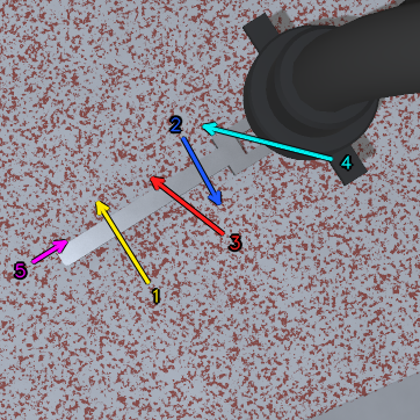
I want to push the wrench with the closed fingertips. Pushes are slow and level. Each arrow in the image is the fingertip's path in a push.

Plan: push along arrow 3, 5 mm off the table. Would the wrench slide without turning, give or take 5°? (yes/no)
yes

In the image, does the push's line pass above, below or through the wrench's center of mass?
Through it

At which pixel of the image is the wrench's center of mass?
(170, 190)

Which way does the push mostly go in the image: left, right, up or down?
left
